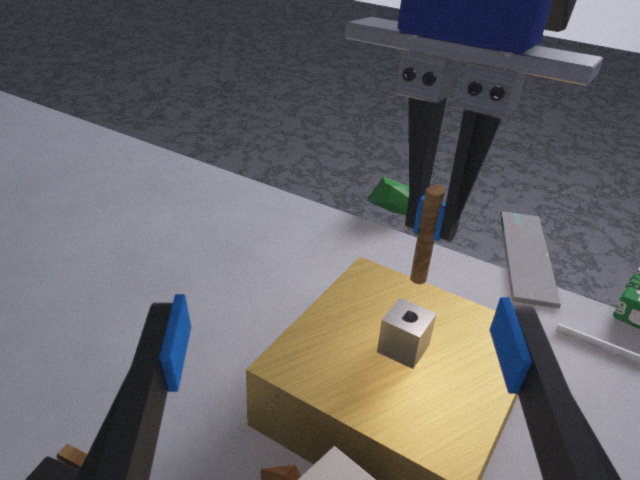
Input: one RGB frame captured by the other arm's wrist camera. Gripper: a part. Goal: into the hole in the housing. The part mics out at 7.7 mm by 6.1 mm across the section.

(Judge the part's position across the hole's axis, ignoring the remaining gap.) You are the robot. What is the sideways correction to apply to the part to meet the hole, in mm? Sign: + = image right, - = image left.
-0.7 mm
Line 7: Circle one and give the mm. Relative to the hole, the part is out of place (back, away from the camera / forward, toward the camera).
Forward, toward the camera, 1.3 mm
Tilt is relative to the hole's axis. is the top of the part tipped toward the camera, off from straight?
yes
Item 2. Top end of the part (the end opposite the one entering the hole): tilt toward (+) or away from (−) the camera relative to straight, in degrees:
7°
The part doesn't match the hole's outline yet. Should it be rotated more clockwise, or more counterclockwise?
It should be rotated more counterclockwise.
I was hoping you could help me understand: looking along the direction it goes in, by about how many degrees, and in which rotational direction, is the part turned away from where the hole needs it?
23° clockwise
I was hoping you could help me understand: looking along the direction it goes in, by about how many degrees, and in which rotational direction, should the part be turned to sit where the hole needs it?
23° counterclockwise
